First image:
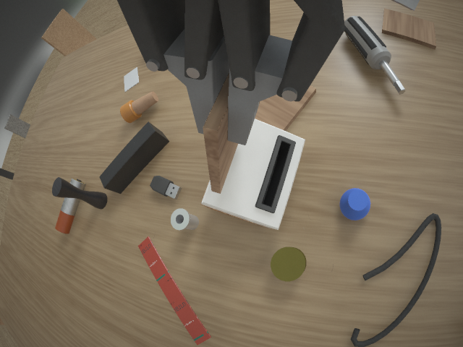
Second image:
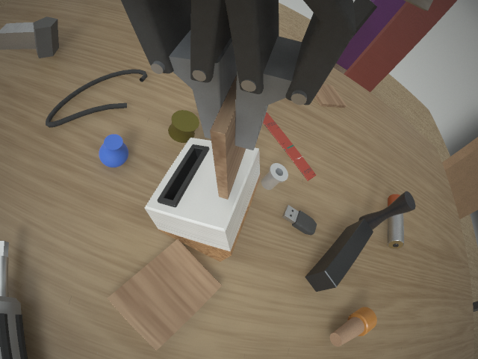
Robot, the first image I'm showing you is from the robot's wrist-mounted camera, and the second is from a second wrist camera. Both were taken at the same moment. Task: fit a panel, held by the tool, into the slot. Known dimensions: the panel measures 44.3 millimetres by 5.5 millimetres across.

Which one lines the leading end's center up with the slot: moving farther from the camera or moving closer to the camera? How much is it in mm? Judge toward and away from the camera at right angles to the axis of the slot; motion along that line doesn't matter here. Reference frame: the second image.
farther, 13.8 mm
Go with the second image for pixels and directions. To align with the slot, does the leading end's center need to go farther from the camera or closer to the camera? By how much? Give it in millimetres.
farther, 13.8 mm
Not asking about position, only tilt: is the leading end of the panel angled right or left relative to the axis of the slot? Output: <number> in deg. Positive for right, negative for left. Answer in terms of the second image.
-2
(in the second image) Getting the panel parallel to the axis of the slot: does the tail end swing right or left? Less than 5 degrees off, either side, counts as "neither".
neither
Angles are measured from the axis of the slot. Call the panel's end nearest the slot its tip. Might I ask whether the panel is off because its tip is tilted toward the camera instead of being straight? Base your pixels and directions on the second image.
No
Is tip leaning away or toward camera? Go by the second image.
away
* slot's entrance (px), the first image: [277, 172]
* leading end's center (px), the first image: [227, 160]
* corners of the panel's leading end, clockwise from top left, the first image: [234, 130], [242, 133], [220, 194], [211, 191]
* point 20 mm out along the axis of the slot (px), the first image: [287, 167]
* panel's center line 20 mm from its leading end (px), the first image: [228, 143]
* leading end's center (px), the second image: [235, 165]
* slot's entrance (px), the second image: [184, 171]
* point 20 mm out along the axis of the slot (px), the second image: [176, 149]
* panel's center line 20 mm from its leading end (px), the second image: [235, 147]
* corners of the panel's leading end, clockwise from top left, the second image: [241, 134], [250, 136], [228, 199], [218, 196]
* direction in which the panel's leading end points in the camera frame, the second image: [-0.01, 0.40, 0.92]
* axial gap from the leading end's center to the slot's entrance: 8.7 mm
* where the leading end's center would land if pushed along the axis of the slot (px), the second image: [236, 174]
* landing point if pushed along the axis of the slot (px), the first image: [226, 163]
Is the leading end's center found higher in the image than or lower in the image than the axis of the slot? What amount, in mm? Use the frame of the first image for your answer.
higher, 5.9 mm
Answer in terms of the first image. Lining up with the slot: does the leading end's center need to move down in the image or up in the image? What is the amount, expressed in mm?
down, 5.9 mm
